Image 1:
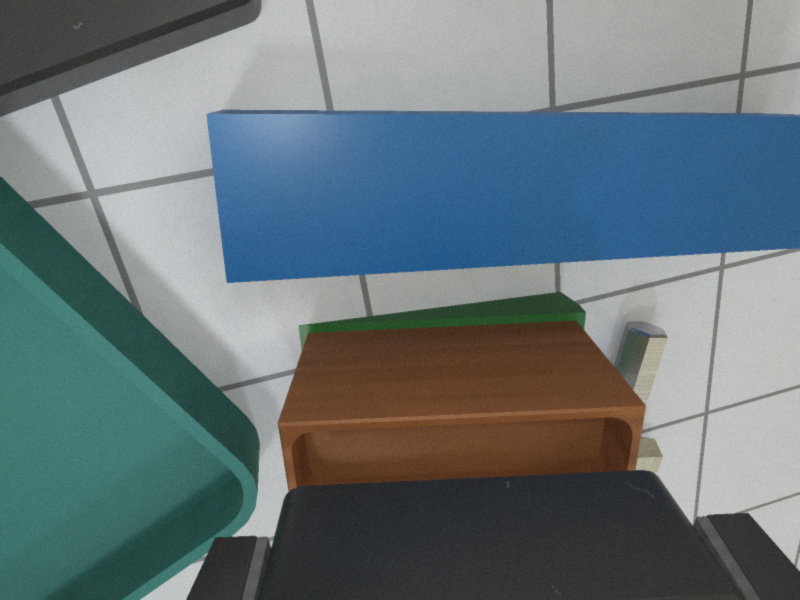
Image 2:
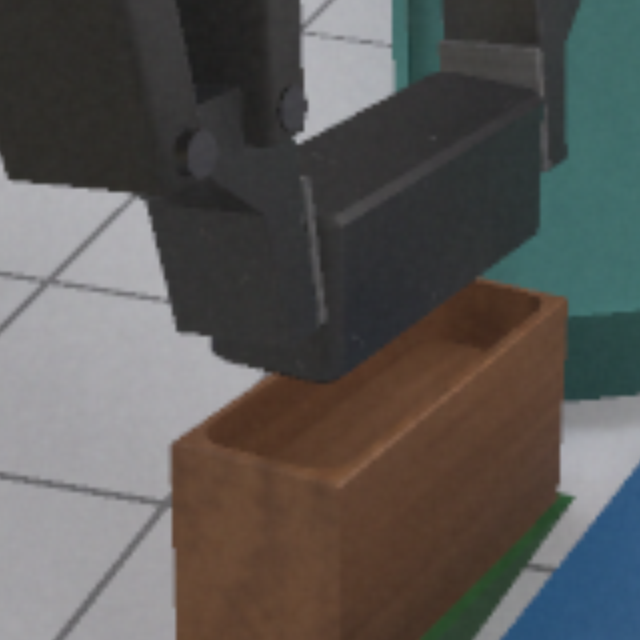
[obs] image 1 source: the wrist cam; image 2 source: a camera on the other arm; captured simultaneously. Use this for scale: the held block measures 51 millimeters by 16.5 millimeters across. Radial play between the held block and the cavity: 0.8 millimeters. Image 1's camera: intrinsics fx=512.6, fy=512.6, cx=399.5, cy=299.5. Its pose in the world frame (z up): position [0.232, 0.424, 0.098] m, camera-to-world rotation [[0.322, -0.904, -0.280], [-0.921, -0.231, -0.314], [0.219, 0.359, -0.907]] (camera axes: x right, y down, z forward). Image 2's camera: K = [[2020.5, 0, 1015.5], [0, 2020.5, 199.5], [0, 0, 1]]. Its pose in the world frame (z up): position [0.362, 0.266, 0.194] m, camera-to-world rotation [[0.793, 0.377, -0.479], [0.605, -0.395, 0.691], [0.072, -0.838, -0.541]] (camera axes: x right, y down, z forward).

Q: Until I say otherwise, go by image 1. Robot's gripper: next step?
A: It's lined up and straight, so slide it straight in.
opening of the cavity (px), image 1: (462, 472)
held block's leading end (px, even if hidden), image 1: (471, 519)
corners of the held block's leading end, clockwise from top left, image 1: (289, 487), (653, 470), (638, 549), (302, 565)
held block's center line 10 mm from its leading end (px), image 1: (483, 583)
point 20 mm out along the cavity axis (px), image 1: (483, 584)
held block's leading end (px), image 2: (388, 290)
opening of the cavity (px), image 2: (387, 362)
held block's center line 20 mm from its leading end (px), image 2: (389, 137)
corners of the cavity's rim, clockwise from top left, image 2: (190, 438), (430, 270), (552, 298), (334, 475)
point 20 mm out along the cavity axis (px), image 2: (389, 213)
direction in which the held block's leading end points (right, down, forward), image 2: [-0.12, 0.92, 0.37]
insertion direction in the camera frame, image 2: [-0.12, 0.92, 0.37]
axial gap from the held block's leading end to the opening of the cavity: 10 mm
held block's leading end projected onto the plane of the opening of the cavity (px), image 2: (387, 362)
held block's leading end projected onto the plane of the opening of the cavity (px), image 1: (461, 472)
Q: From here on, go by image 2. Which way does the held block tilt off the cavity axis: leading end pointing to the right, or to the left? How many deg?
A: 0°
